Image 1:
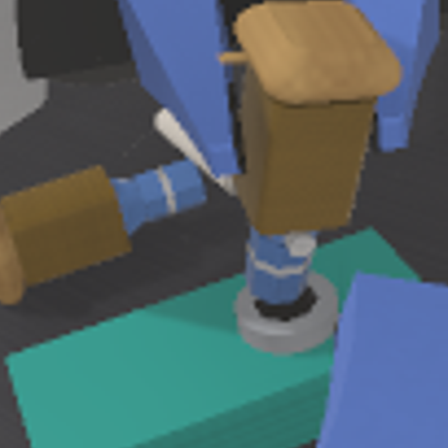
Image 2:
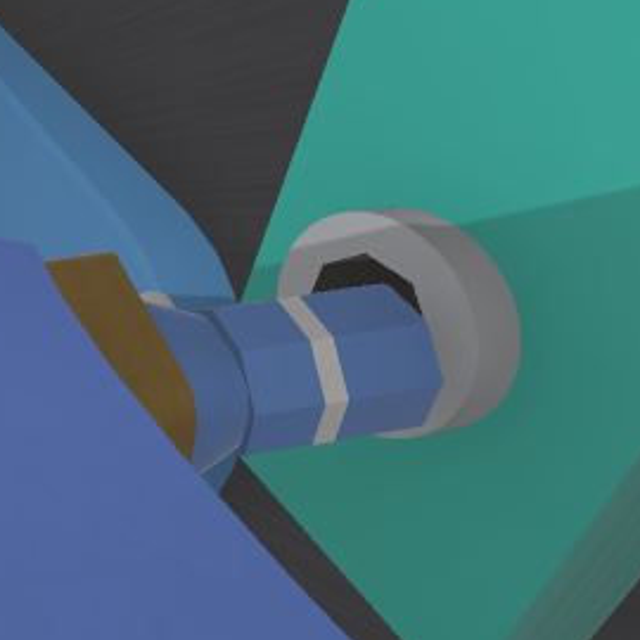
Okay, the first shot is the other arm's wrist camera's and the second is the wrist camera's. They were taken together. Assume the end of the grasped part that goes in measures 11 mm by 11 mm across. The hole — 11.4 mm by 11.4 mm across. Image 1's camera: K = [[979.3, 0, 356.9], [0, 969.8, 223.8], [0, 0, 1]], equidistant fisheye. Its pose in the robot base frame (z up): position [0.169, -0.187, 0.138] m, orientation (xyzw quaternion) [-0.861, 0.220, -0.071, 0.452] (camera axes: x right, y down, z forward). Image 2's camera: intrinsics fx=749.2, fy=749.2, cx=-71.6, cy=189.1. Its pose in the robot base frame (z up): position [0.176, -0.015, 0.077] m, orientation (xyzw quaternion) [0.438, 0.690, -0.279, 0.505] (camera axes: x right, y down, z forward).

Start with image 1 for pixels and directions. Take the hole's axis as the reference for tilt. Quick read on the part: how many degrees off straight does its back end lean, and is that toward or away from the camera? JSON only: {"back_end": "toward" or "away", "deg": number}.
{"back_end": "toward", "deg": 8}
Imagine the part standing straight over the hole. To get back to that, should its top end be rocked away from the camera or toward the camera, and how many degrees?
Away from the camera, 8 degrees.
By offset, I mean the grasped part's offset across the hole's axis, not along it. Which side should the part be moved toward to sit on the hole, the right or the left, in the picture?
right
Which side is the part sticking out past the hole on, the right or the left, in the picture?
left
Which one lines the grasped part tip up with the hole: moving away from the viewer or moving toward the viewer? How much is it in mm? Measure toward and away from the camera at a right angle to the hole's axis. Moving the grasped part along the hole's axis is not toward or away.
toward, 3.8 mm
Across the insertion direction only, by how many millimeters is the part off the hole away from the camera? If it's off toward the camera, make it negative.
+3.8 mm
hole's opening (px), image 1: (285, 300)
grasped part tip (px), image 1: (274, 283)
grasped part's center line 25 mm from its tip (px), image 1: (292, 182)
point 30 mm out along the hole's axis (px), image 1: (264, 166)
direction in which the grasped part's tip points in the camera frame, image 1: [-0.18, 0.75, 0.64]
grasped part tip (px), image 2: (390, 352)
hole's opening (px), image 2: (363, 322)
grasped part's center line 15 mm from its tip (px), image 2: (213, 380)
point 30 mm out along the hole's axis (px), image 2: (58, 370)
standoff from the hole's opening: 1.6 mm
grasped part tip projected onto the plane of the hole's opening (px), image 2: (404, 349)
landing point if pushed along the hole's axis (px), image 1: (275, 289)
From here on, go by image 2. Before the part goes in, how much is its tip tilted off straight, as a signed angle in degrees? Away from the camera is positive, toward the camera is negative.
-16°
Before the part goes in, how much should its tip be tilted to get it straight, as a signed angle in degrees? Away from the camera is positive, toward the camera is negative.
+16°
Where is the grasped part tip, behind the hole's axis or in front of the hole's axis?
in front
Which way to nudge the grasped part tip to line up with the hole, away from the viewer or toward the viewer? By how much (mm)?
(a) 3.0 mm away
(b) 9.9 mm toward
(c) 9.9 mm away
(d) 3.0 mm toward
a
